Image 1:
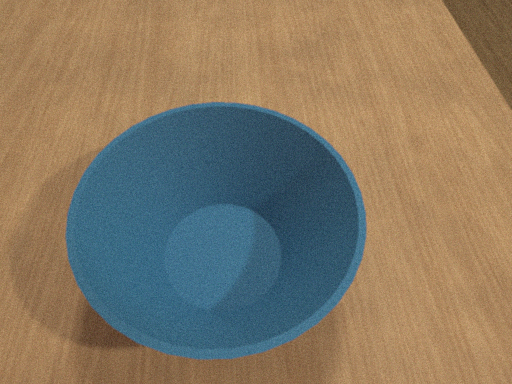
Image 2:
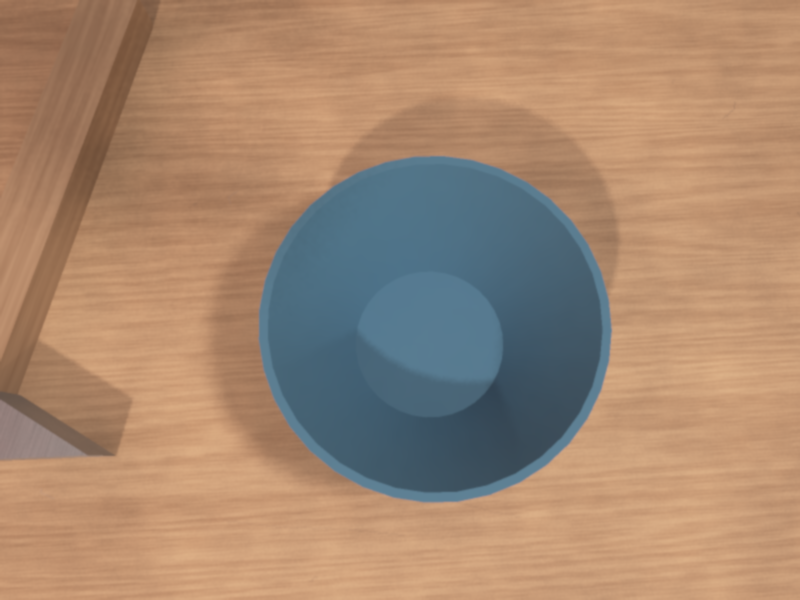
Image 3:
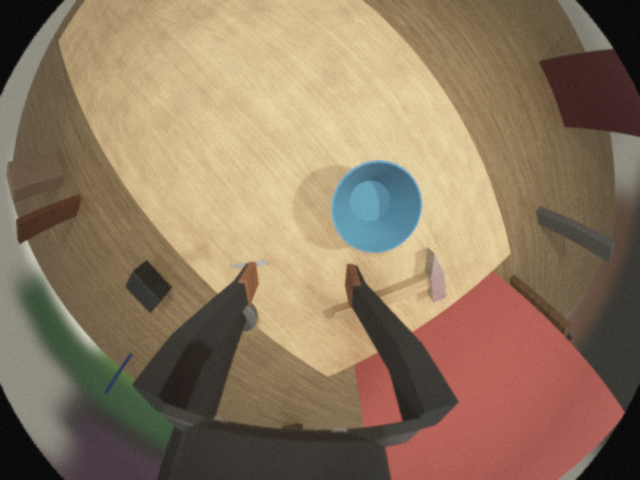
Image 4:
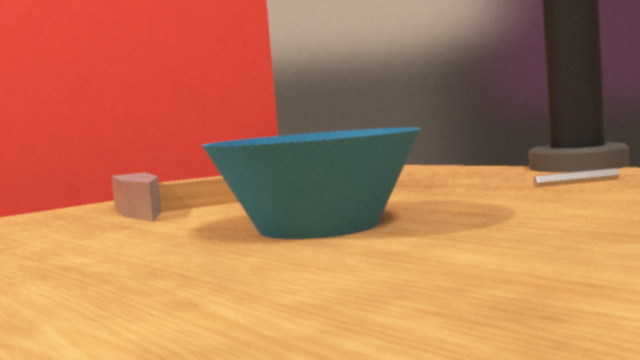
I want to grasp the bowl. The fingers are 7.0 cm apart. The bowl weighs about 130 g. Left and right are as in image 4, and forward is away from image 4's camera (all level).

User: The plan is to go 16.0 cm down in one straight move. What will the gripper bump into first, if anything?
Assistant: The bowl
